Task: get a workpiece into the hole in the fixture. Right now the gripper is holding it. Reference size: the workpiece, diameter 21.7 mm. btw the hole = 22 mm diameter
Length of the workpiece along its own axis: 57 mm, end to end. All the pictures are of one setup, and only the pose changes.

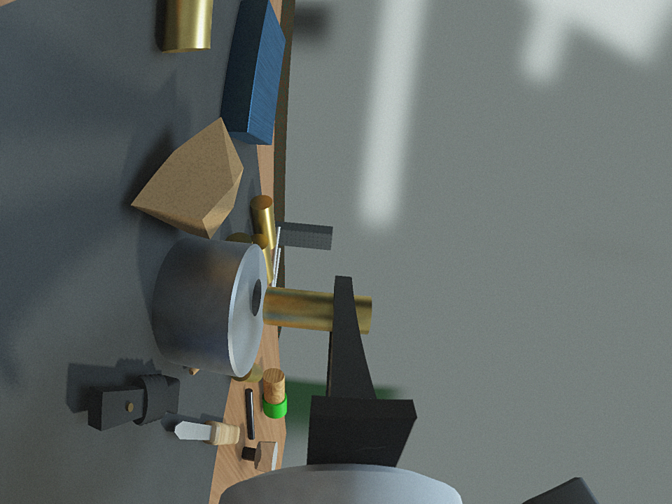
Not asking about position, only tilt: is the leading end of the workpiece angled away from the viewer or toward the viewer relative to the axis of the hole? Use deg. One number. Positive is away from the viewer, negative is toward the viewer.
0.1

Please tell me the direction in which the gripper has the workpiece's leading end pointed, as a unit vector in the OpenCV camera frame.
[-1.00, -0.09, -0.01]

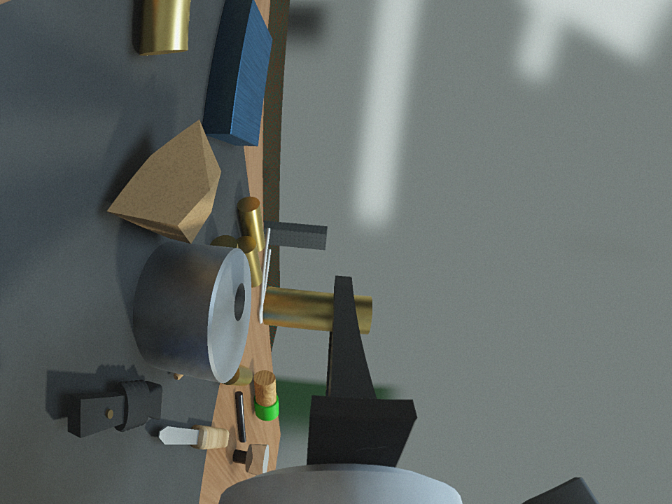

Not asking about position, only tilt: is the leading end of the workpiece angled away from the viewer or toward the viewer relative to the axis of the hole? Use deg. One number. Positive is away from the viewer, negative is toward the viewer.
0.0

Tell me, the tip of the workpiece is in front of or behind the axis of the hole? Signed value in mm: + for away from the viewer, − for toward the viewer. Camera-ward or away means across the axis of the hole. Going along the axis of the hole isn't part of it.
0.0

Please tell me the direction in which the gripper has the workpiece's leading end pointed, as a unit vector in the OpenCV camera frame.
[-1.00, -0.09, -0.02]

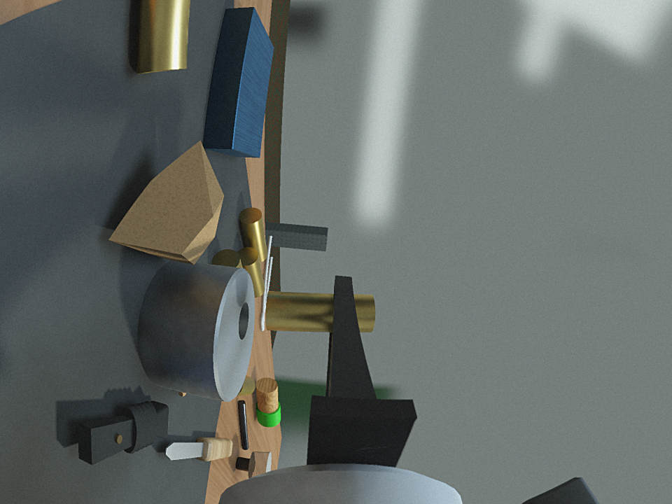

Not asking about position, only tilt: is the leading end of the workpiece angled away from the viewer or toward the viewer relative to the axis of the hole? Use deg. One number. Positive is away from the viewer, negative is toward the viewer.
-4.2

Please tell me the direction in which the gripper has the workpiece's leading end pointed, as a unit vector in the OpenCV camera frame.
[-0.99, -0.04, -0.11]

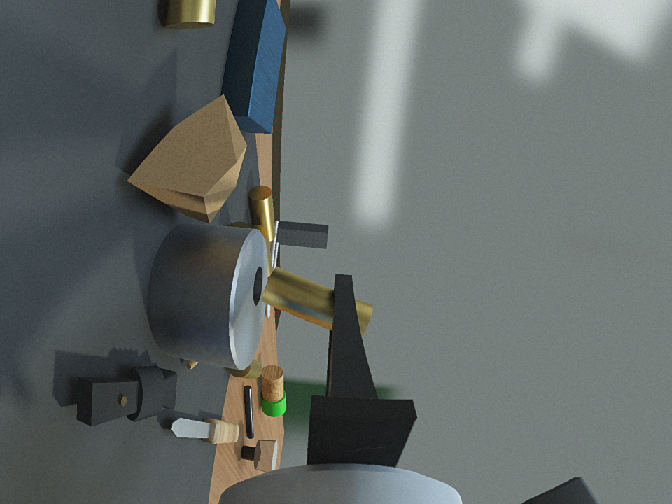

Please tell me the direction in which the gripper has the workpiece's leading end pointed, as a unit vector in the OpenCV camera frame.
[-0.93, -0.37, -0.01]

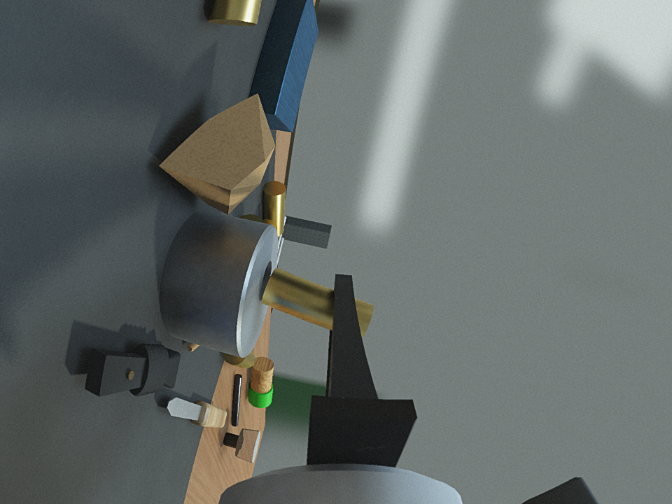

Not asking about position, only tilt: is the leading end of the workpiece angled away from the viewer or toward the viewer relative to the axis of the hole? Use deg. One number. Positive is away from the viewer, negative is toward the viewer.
-1.5

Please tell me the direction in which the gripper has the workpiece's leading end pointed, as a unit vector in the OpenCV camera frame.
[-0.93, -0.36, -0.02]

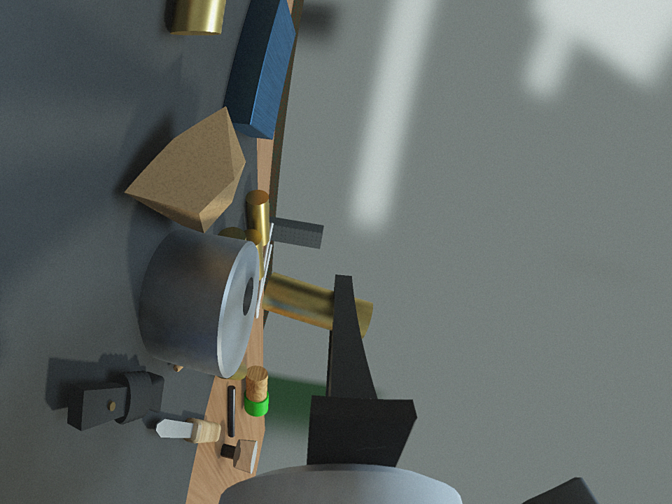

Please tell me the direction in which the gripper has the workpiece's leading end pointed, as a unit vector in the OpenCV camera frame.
[-0.95, -0.30, -0.02]

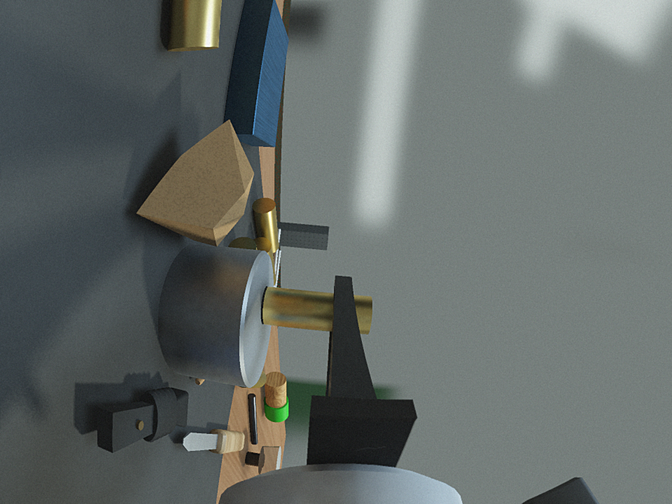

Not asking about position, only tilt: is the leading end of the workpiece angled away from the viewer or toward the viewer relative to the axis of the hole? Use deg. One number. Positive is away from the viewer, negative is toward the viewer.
0.1

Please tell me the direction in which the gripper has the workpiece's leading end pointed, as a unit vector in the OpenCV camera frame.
[-1.00, -0.09, -0.02]

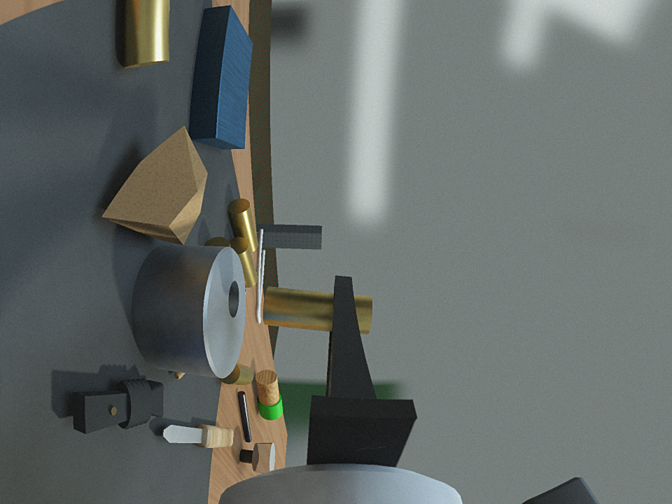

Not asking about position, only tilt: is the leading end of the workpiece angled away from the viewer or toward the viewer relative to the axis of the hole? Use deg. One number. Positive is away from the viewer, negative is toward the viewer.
0.0

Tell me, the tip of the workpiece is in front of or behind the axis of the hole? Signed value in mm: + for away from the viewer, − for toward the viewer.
-4.9

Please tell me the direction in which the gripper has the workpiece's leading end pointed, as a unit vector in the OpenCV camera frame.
[-1.00, -0.09, -0.02]
